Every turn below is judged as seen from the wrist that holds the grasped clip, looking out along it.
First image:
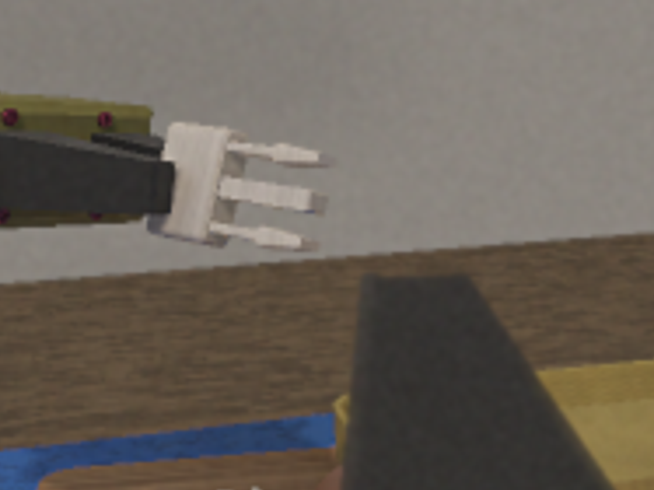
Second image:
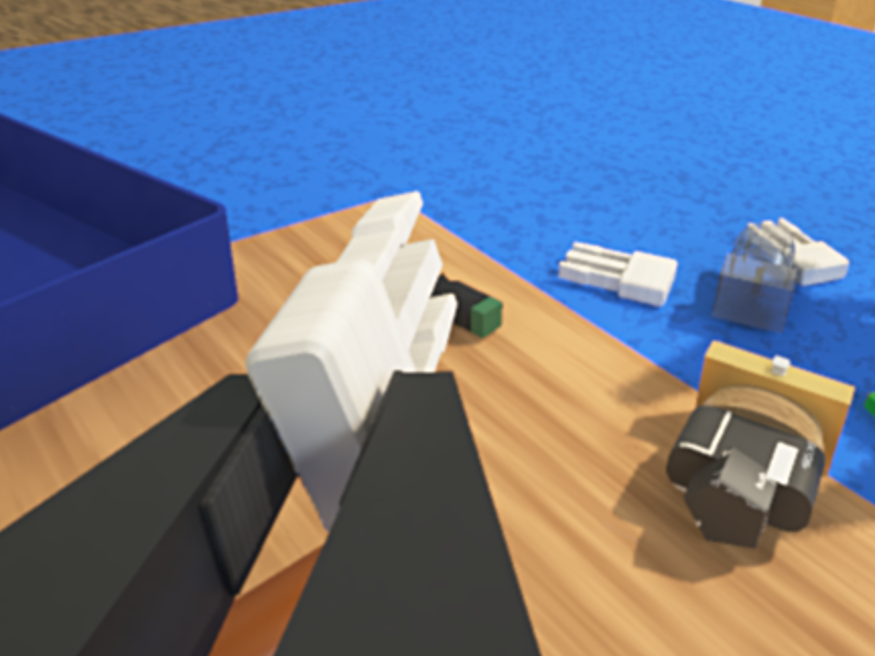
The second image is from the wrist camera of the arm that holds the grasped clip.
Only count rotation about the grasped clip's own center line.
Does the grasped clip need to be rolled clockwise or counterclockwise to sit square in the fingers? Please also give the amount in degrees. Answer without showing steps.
11° clockwise

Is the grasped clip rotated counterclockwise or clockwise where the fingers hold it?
Counterclockwise
